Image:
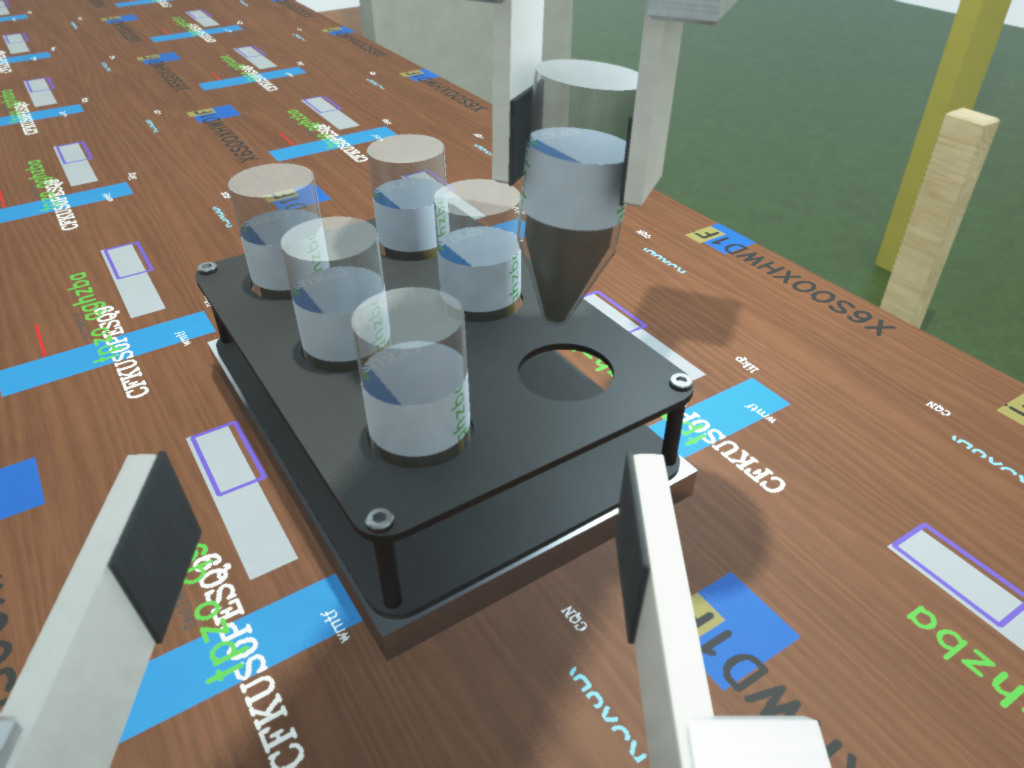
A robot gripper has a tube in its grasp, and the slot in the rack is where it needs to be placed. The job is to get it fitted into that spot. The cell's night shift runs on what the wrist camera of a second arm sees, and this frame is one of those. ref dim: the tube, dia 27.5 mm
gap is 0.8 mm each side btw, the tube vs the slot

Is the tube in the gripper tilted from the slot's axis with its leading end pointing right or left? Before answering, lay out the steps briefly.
Leading end at (554, 319)
50 mm back along its center line: (580, 149)
If it were straight, that would be at (560, 151)
The difference has a component of 20.3 px right
At about 3.99 px/mm, that's 20.3 / 3.99 = 5.1 mm
Its top leans asin(5.1 / 50) = 6° that way, so its leading end points left
So: left
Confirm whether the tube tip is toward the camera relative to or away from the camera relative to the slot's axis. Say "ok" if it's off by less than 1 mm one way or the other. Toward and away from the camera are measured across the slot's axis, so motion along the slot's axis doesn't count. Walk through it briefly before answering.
Leading end at (554, 319), slot at (565, 371)
Gap along the axis ≈ 17.5 mm
Pushed straight in, it lands at (553, 367)
Its miss has a component of 2.8 px away from the camera
Scale that way ≈ 1.98 px/mm
Offset = 2.8 / 1.98 = 1.4 mm
So: away
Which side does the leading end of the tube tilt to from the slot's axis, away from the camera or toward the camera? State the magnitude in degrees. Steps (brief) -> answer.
Leading end at (554, 319)
50 mm back along its center line: (580, 149)
If it were straight, that would be at (560, 151)
The difference has a component of 4.3 px away from the camera
At about 1.5 px/mm, that's 4.3 / 1.5 = 2.9 mm
Its top leans asin(2.9 / 50) = 3° that way, so its leading end points toward the camera
So: 3° toward
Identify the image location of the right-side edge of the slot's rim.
(614, 372)
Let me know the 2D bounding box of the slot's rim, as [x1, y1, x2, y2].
[517, 343, 614, 401]
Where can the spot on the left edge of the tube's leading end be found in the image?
(543, 318)
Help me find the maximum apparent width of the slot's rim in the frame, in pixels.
96
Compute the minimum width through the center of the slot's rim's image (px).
58
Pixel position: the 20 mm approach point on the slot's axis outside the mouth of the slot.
(568, 315)
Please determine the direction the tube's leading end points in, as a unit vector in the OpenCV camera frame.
[-0.10, 0.81, 0.57]
